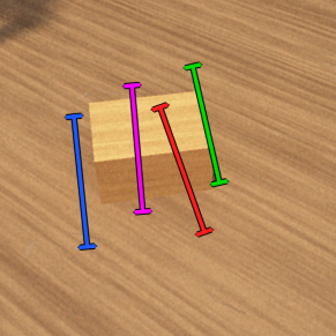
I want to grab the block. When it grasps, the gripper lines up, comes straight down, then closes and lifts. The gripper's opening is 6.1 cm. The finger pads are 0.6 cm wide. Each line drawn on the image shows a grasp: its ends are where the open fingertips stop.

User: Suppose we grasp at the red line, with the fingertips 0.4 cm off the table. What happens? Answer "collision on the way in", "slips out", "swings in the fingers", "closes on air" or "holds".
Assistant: holds
